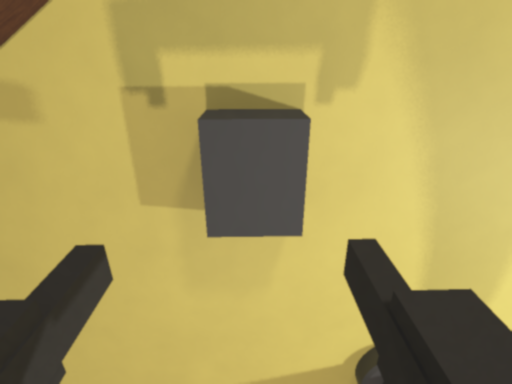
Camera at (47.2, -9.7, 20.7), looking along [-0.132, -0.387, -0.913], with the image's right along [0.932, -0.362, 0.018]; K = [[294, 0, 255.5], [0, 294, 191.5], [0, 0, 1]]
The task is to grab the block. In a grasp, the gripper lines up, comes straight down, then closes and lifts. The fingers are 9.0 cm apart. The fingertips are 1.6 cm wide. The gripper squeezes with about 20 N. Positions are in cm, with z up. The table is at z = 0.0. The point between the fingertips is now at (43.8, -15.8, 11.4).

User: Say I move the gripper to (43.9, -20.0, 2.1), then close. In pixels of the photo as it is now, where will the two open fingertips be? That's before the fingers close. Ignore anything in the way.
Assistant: (198, 224) and (321, 221)

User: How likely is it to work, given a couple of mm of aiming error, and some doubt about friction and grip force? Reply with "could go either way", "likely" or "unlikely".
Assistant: likely
